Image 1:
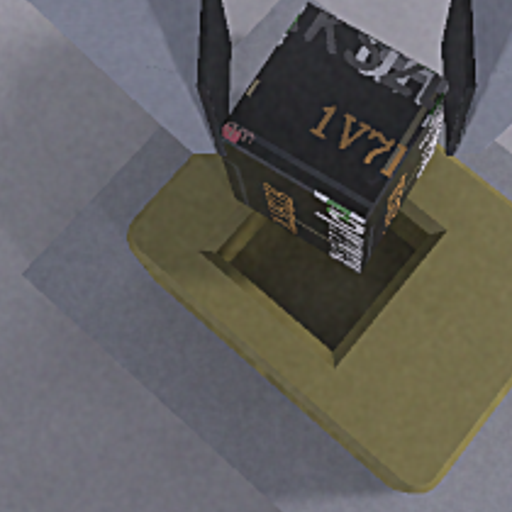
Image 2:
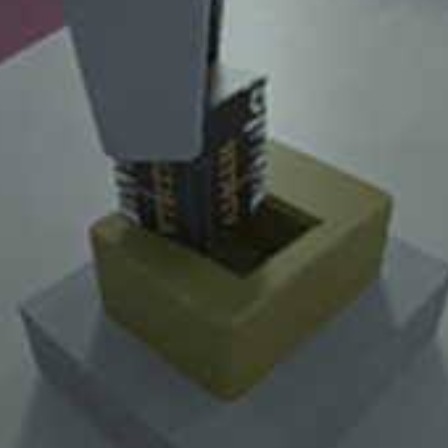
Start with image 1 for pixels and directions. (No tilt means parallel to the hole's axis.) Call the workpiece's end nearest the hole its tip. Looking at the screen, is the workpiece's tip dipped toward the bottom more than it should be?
Yes
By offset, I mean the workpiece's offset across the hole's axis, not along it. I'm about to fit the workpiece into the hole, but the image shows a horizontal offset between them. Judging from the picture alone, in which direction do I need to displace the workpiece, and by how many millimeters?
Left, 1.9 mm.
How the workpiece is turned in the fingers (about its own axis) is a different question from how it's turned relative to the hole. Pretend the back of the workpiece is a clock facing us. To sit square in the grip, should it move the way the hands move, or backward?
It should move backward, 31°.
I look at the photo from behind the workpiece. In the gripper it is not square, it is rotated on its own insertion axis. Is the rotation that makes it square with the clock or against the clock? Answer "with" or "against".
against
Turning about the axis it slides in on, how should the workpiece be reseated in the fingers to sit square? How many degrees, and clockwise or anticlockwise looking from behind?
31 degrees anticlockwise
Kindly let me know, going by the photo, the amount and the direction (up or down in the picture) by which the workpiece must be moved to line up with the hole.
Down, 10.7 mm
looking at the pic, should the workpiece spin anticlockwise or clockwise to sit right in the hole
clockwise
